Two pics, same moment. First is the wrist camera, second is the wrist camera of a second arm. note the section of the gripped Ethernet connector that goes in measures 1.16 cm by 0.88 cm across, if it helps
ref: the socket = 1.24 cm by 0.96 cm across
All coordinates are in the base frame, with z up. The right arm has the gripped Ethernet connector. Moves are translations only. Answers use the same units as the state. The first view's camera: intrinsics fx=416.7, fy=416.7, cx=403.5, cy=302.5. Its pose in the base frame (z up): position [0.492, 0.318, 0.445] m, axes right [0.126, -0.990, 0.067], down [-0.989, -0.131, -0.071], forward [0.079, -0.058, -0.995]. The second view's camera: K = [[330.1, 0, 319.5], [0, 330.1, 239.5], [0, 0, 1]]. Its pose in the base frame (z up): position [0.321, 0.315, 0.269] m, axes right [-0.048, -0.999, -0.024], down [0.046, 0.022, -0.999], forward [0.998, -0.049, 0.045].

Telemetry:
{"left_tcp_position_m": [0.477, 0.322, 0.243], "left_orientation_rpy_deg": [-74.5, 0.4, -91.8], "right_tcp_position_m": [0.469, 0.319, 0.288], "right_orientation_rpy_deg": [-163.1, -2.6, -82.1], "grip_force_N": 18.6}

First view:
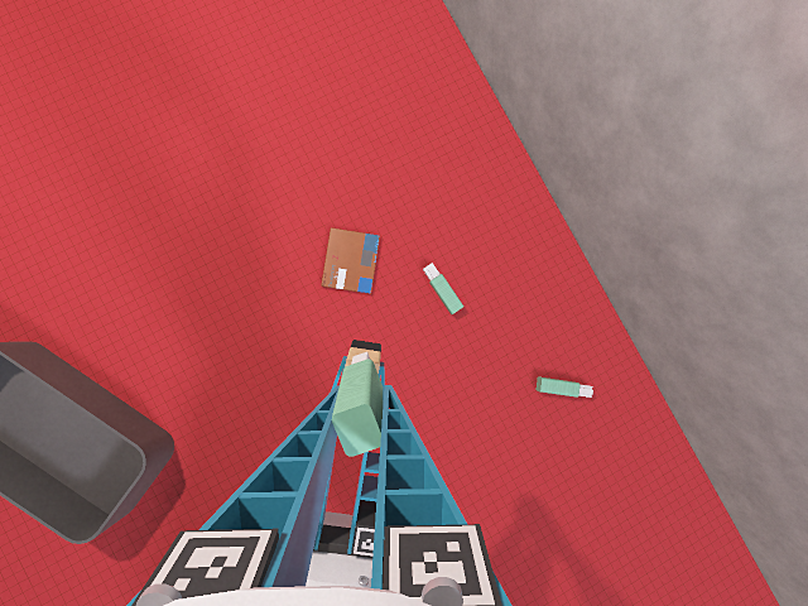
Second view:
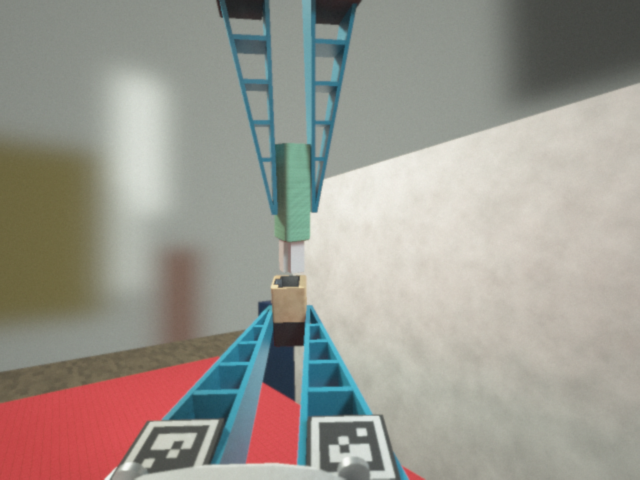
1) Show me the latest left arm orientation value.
[-74.5, 0.4, -91.8]

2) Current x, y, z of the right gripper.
[0.469, 0.319, 0.288]

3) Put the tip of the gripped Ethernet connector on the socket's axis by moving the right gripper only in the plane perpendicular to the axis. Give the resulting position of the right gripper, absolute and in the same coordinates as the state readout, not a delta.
[0.462, 0.320, 0.286]
